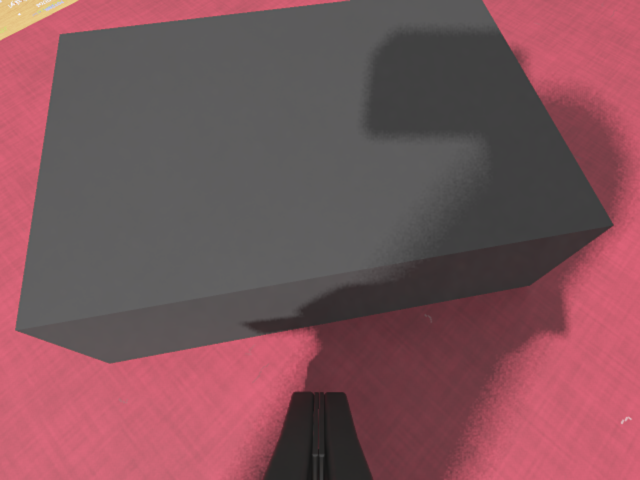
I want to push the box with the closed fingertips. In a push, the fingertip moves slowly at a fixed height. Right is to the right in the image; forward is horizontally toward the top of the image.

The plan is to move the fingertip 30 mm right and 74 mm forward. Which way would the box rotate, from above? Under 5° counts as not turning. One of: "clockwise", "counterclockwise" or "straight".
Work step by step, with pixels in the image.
The push goes from [318, 412] to [380, 247].
In the image, it goes mostly up.
The center of mass is at [302, 163]. Projected to the push's height, it's at [303, 187].
The push's line passes right of the center of mass.
Pushing up, right of the center of mass, turns it counterclockwise.
Answer: counterclockwise

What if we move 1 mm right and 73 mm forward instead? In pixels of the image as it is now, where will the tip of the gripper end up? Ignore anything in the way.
[322, 248]

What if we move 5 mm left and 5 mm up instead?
[306, 411]
